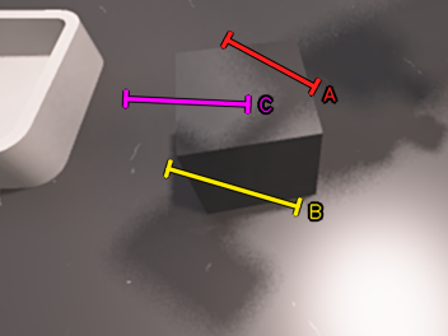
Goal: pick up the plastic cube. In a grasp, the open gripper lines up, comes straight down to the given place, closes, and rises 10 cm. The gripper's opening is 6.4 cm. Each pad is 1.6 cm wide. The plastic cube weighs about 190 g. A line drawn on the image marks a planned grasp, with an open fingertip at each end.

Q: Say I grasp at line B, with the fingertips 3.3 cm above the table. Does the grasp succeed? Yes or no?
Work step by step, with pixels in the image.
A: Open fingertips: (168, 168) and (297, 206)
Way in: clear.
The fingers overlap it by 2.7 cm from their tips.
They meet a corner or a slope.
That's too steep for friction to hold.
Answer: No
